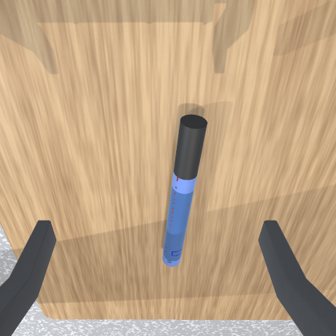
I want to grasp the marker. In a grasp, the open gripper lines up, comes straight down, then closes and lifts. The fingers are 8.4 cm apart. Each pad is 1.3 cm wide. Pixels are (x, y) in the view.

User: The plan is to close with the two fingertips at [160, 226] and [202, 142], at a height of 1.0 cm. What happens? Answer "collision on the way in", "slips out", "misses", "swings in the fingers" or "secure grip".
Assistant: collision on the way in
